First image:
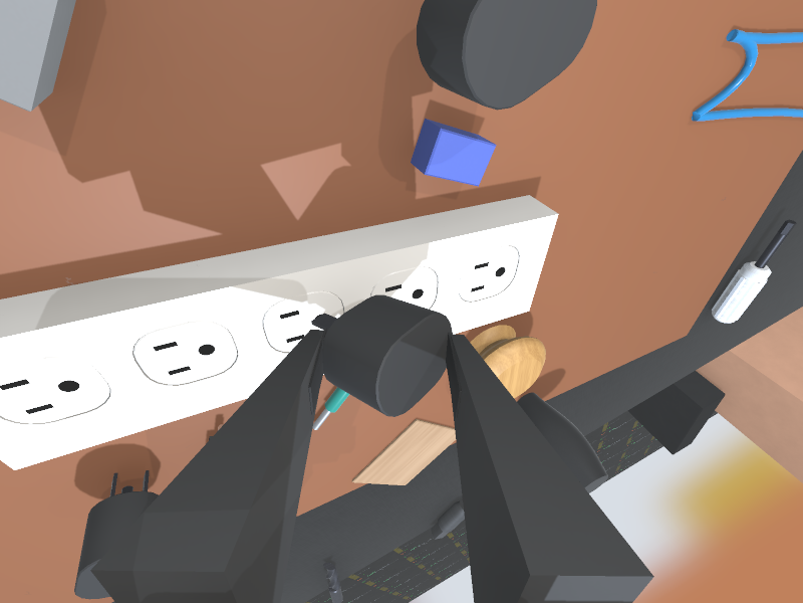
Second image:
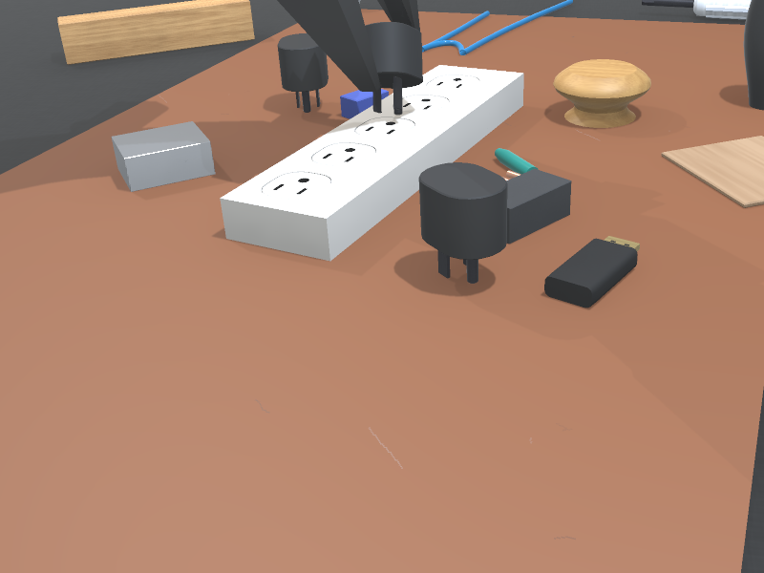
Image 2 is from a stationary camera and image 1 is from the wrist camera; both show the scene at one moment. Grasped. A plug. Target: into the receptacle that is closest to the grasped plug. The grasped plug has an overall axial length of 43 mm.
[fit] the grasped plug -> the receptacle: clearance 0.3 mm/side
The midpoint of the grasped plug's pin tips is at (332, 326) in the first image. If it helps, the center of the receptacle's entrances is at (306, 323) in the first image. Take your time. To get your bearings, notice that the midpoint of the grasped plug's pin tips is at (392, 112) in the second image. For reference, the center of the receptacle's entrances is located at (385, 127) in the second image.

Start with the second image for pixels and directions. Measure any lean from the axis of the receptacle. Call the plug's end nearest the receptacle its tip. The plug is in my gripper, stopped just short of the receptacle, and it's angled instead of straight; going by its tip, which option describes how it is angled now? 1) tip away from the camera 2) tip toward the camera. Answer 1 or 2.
2
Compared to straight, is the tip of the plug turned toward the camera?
Yes
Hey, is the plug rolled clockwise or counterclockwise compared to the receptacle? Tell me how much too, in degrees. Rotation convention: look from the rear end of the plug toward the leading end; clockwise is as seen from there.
0°
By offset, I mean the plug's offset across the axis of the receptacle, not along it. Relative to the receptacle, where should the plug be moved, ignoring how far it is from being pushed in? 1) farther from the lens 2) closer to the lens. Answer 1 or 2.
2
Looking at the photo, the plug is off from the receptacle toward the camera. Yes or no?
No
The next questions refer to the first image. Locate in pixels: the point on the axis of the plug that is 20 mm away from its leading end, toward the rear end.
(368, 342)
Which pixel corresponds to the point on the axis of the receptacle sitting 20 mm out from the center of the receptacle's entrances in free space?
(318, 360)
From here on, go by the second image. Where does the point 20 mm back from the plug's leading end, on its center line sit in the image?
(391, 74)
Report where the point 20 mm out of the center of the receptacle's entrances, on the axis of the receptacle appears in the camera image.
(382, 89)
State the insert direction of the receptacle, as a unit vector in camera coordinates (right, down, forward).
[0.05, 0.87, 0.49]
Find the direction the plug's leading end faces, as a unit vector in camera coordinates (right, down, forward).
[0.03, 1.00, -0.01]
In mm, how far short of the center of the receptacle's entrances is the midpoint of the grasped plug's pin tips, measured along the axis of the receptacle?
5.1 mm
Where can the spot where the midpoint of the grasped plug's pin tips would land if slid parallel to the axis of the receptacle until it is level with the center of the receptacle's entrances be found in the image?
(393, 121)
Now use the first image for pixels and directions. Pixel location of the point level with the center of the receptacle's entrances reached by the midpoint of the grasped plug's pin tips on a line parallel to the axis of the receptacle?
(328, 317)
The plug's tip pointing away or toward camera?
away
